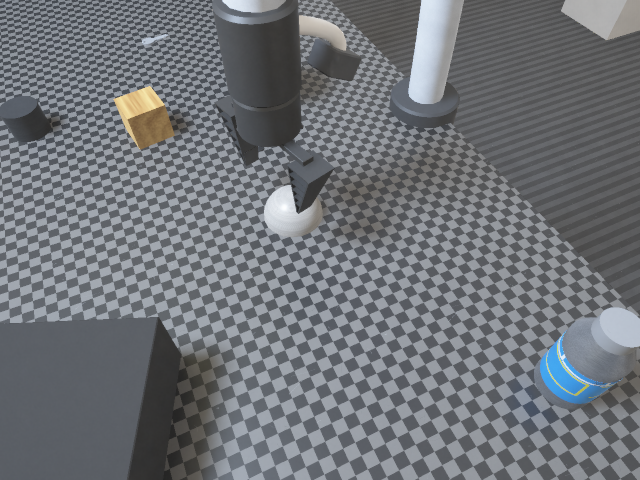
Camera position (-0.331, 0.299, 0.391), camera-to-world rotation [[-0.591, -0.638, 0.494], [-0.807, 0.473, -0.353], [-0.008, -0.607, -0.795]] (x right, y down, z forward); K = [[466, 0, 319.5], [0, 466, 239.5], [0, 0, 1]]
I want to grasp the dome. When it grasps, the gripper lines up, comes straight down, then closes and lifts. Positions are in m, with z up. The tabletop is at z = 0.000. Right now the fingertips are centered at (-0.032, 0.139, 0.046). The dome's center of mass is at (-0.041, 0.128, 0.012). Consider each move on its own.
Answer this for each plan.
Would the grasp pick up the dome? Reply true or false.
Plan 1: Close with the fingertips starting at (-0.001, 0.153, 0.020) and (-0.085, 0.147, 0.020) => false
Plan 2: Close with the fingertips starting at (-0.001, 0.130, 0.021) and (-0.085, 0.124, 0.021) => false
